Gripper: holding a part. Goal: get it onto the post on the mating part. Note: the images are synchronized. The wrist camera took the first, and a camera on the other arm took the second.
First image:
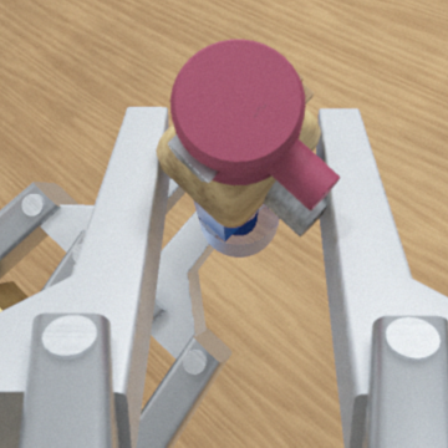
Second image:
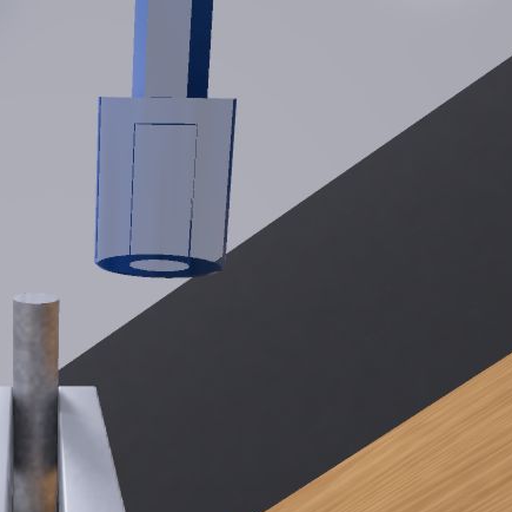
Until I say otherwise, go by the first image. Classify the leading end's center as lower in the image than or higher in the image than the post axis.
Lower

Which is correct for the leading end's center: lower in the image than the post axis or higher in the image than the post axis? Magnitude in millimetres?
Lower, 21.1 mm
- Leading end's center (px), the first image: (239, 217)
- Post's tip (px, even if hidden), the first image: (247, 113)
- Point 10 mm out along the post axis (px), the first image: (247, 99)
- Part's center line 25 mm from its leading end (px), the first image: (239, 190)
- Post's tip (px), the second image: (36, 298)
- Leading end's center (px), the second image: (159, 265)
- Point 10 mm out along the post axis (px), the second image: (36, 220)
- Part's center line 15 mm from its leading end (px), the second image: (165, 120)
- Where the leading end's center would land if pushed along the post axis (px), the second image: (155, 333)
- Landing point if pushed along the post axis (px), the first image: (239, 224)

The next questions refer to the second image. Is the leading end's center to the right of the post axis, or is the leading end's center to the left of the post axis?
Right

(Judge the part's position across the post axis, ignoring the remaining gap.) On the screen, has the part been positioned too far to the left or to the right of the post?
It has been positioned too far to the right.
